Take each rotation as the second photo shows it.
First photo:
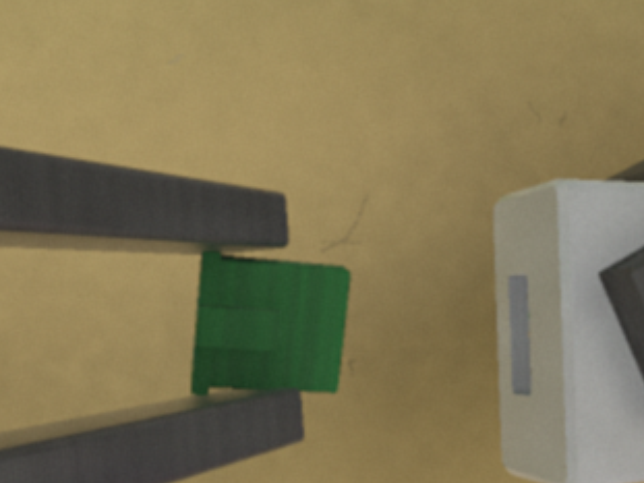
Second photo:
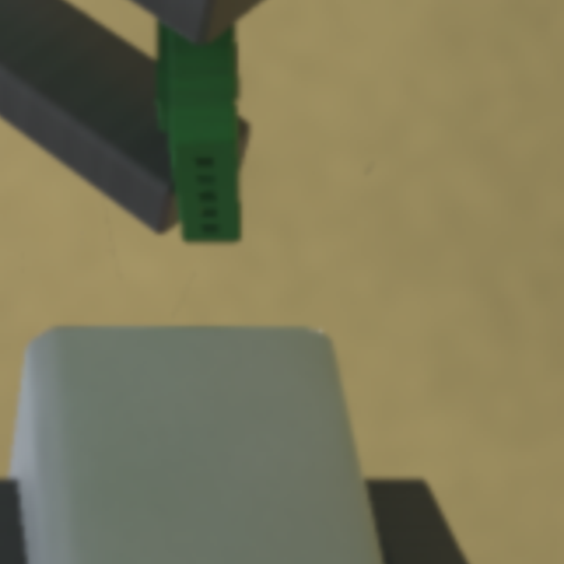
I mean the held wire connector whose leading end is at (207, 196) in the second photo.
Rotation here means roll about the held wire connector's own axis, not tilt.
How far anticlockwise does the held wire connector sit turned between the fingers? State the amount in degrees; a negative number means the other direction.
12
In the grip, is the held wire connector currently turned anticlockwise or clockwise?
anticlockwise
